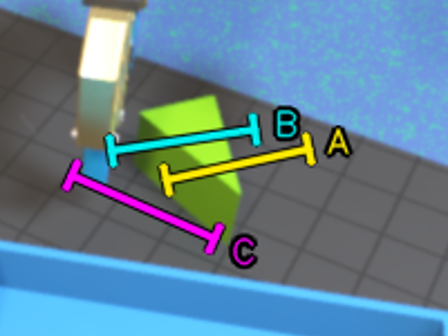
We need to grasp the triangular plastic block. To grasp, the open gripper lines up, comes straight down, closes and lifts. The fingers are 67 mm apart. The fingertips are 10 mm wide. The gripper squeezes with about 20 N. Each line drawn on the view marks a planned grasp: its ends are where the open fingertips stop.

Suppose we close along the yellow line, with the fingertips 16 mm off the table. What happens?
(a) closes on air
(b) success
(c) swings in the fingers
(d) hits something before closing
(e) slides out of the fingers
b
